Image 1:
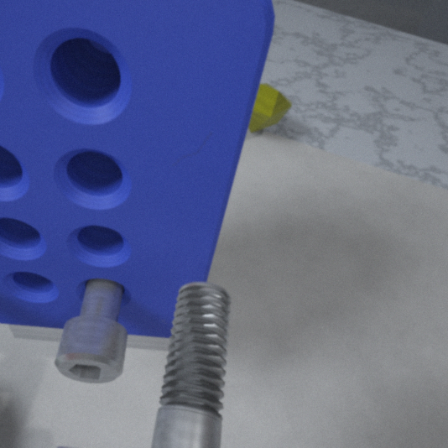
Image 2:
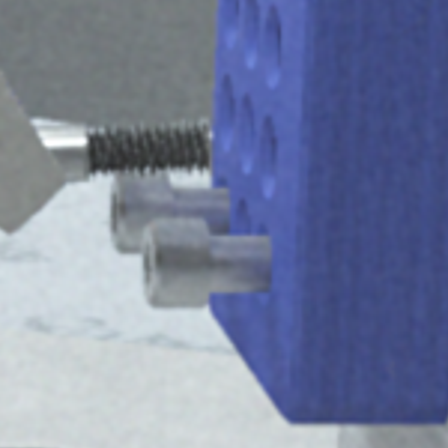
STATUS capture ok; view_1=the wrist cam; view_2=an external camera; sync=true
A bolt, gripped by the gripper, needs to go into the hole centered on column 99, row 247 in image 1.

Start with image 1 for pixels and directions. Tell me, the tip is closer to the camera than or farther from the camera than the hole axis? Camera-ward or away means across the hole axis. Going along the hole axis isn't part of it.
Closer
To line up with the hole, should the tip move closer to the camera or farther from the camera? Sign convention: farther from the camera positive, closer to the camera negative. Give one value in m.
+0.0057
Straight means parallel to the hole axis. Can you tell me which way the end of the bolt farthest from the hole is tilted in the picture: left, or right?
Left
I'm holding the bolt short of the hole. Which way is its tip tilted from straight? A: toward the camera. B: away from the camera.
A
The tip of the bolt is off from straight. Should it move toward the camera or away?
away
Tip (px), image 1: (204, 294)
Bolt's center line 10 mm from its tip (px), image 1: (196, 362)
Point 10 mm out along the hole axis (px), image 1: (87, 295)
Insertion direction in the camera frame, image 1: [0.06, -0.71, 0.70]
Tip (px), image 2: (211, 146)
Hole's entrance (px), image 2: (267, 156)
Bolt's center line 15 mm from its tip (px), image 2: (97, 152)
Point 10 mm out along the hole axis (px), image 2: (196, 156)
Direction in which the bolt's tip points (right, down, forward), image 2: [1.00, -0.05, -0.06]
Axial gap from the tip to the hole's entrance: 0.0114 m
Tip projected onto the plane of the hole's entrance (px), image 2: (296, 147)
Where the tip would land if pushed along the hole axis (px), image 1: (202, 237)
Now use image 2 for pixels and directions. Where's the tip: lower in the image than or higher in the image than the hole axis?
Higher
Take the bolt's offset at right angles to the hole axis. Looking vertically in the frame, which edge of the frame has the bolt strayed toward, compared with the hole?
The top edge
